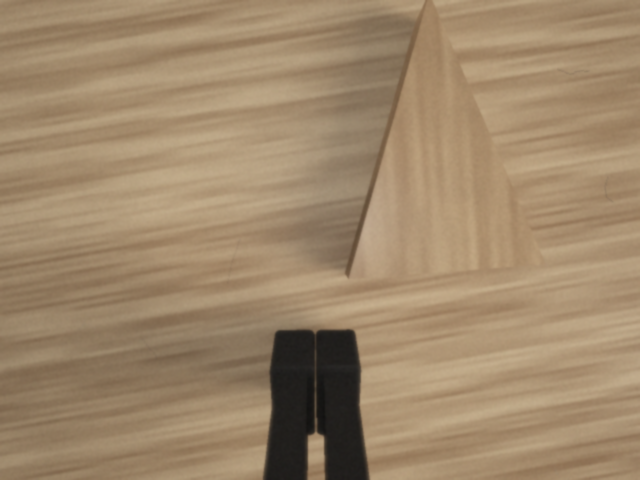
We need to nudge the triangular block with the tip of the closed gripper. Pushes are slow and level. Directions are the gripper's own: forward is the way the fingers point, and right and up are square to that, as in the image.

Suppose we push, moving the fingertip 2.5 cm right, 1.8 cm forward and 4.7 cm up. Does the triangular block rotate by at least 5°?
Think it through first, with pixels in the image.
The push goes from (315, 362) to (412, 166).
In the image, it goes mostly up.
The center of mass is at (433, 183).
The push's line passes left of the center of mass.
Pushing up, left of the center of mass, turns it clockwise.
Answer: Yes.
